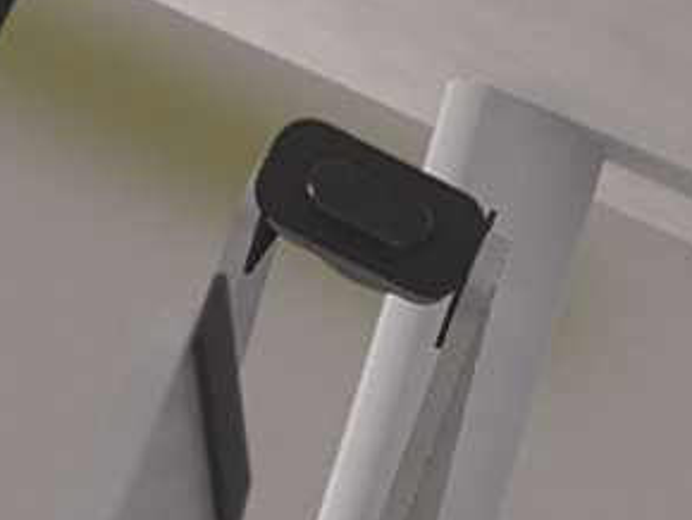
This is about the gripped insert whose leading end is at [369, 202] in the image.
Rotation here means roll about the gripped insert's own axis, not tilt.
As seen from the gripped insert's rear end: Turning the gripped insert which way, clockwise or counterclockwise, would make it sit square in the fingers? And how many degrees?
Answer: Clockwise, 5°
